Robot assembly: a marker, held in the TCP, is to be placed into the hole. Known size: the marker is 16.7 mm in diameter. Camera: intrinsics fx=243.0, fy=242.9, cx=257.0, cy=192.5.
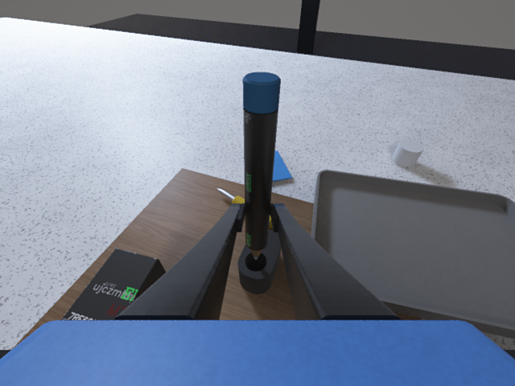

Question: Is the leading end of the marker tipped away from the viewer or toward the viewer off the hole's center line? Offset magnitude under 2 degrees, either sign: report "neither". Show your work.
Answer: Leading end at (255, 258)
50 mm back along its center line: (257, 216)
If it were straight, that would be at (255, 220)
The difference has a component of 4.2 px away from the viewer
At about 1.18 px/mm, that's 4.2 / 1.18 = 3.6 mm
Its back end leans asin(3.6 / 50) = 4° that way, so its leading end points toward the viewer
Final answer: toward
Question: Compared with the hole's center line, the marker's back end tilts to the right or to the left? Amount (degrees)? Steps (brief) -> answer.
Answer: Leading end at (255, 258)
50 mm back along its center line: (257, 216)
If it were straight, that would be at (255, 220)
The difference has a component of 1.8 px to the right
At about 1.5 px/mm, that's 1.8 / 1.5 = 1.2 mm
Its back end leans asin(1.2 / 50) = 1° that way, so its leading end points to the left
Final answer: 1 degree right
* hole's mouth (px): (255, 261)
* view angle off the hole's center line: 29 degrees
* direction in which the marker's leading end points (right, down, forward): [-0.02, 0.75, 0.66]
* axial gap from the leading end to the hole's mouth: 2.4 mm
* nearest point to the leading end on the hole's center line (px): (255, 259)
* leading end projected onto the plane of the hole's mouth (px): (255, 260)
